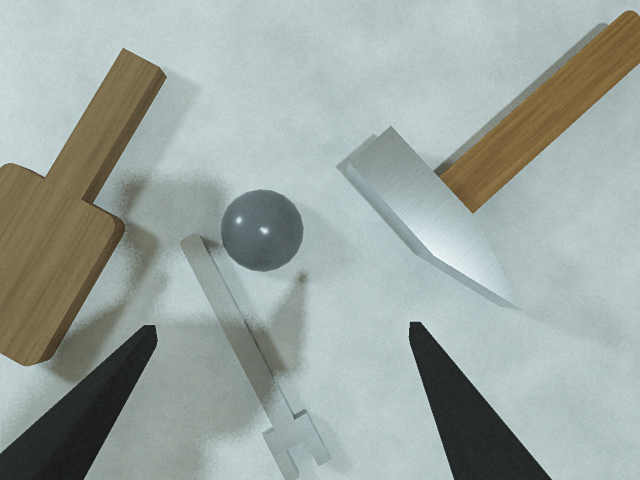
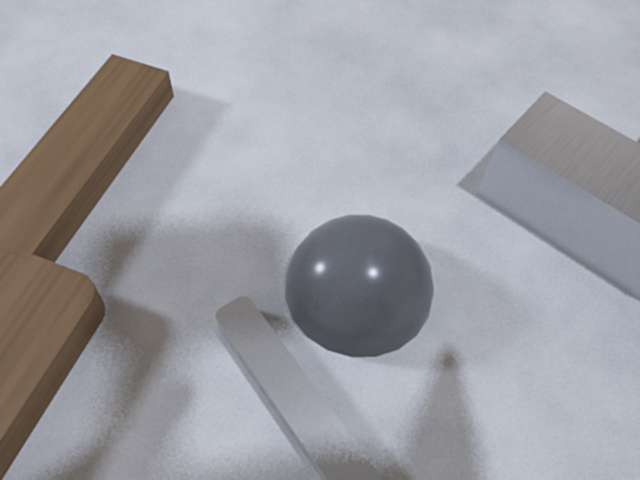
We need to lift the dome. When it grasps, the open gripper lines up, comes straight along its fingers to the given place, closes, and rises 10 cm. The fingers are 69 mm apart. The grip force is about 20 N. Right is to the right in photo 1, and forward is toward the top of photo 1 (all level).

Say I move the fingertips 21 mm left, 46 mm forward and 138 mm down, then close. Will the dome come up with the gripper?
No
